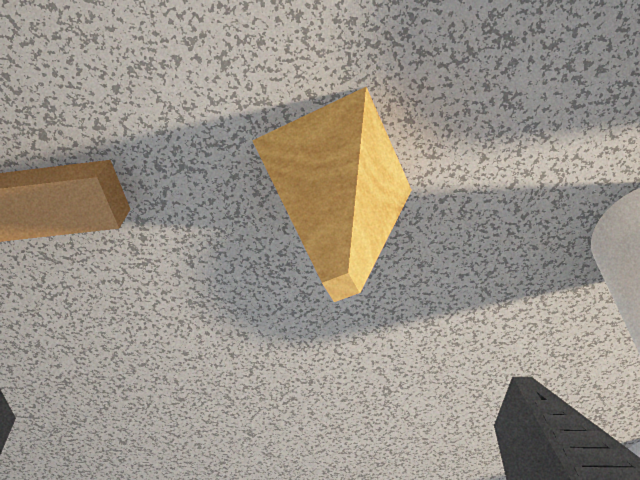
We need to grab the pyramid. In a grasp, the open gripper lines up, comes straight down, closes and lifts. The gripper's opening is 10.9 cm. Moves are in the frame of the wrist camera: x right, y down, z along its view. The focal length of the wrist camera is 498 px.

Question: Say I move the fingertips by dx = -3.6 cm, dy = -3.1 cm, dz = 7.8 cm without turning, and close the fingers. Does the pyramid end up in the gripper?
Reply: No

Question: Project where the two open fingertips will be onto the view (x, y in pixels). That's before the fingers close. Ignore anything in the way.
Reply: (40, 246) and (331, 252)

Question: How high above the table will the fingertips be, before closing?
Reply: 7.2 cm

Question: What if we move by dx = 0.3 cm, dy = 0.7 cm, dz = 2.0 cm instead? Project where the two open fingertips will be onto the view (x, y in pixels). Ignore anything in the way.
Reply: (65, 397) and (485, 403)

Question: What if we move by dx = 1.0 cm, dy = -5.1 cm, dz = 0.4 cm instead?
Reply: (57, 160) and (537, 172)
